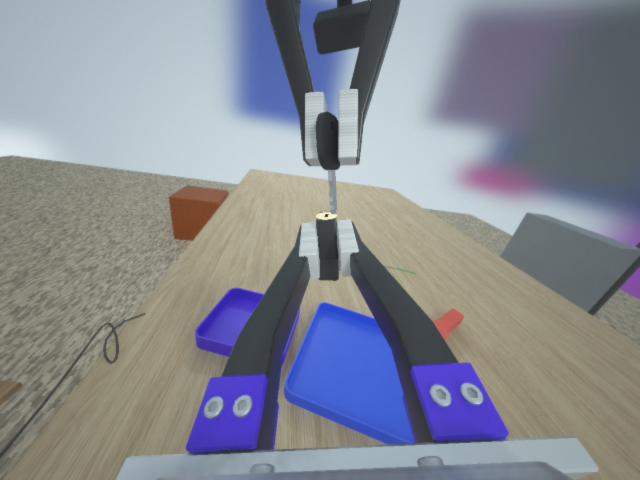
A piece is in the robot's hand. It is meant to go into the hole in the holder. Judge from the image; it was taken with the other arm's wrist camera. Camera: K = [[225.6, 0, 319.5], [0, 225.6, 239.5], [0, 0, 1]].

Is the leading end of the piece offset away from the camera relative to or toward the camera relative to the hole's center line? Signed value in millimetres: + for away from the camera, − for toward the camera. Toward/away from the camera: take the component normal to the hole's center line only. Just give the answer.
-5.8

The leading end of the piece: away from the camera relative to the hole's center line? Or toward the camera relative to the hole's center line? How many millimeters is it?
toward, 5.8 mm

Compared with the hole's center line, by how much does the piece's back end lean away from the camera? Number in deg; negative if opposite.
11

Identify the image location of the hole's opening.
(326, 215)

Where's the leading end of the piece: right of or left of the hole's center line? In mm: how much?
right, 4.2 mm

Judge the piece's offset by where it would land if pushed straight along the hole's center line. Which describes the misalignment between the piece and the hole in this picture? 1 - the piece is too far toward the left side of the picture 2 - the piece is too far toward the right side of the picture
2

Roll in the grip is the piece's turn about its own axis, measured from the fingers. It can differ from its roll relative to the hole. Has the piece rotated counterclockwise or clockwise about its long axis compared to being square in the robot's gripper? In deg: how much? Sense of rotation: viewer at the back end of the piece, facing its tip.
Hard to tell from this view: somewhere between 50 degrees clockwise and 8 degrees clockwise. I'd look again from closer, or from another side.

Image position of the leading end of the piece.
(333, 214)

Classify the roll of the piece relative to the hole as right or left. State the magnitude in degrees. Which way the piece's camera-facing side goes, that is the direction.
Hard to tell from this view: probably between 21 degrees left and 20 degrees right. I'd look again from closer, or from another side.

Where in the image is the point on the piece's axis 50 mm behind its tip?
(329, 119)

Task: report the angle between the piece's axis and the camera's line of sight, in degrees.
81 degrees

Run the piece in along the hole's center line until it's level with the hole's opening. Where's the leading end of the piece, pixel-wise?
(333, 218)

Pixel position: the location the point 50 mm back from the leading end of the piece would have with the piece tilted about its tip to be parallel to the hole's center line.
(329, 116)

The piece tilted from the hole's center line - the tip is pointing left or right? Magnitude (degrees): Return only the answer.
0 degrees

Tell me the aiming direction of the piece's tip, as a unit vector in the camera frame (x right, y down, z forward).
[0.06, 0.96, 0.26]
